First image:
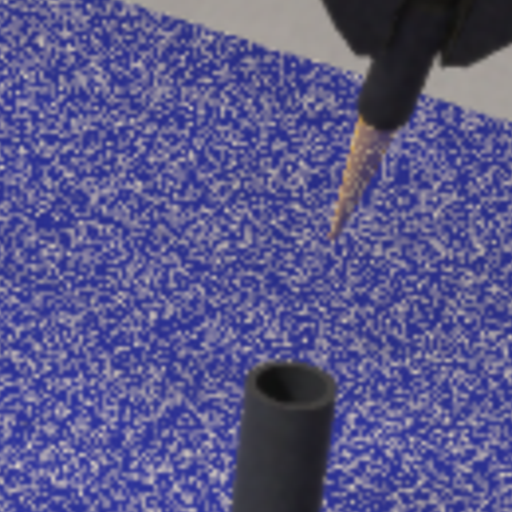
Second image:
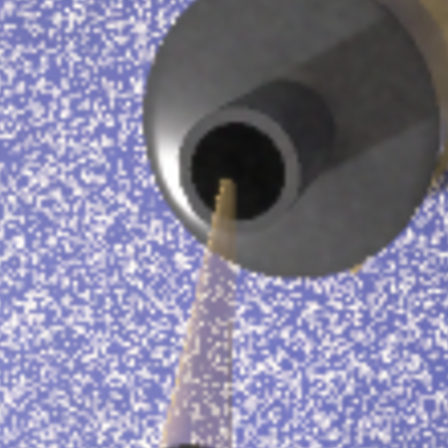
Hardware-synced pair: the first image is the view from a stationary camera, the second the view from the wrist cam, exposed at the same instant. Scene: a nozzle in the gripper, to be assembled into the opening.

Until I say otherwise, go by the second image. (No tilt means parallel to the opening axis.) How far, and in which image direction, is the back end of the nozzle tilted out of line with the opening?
3.3° to the right
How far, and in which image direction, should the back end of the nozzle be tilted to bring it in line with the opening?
3.3° to the left
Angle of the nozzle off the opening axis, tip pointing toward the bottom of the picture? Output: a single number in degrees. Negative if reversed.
-29.4
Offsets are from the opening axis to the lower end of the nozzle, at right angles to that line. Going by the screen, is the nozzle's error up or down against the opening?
The error is up on the screen.
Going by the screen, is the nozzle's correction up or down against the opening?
The correction is down on the screen.
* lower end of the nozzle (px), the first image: [332, 238]
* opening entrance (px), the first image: [291, 384]
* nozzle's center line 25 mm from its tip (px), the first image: [359, 171]
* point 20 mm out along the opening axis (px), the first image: [302, 297]
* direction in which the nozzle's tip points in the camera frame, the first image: [0.01, 0.49, 0.87]
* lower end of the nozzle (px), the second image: [228, 184]
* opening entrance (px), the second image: [237, 172]
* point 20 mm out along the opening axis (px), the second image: [210, 194]
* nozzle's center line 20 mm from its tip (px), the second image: [214, 296]
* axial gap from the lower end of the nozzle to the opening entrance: 31.8 mm
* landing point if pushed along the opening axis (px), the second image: [269, 151]
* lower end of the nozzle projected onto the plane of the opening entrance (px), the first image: [314, 377]
